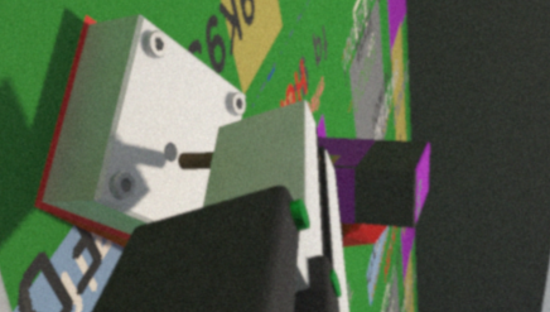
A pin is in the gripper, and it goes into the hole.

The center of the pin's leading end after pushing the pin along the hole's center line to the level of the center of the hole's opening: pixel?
[168, 161]
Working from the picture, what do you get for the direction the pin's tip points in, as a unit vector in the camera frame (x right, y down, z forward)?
[-0.87, -0.01, 0.49]
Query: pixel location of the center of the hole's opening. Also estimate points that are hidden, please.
[170, 152]
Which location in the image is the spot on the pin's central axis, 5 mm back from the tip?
[199, 160]
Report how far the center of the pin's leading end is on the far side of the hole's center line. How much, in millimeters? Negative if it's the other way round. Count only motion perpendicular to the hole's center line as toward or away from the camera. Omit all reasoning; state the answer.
-1
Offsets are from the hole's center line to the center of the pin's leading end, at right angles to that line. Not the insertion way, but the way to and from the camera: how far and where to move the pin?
1 mm farther from the camera
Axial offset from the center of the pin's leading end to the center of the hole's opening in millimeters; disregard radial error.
5 mm
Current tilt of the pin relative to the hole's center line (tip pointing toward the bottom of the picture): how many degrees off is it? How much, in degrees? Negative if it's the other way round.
-1.3
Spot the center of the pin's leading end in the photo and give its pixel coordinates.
[183, 161]
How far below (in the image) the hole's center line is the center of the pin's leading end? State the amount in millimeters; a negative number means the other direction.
2
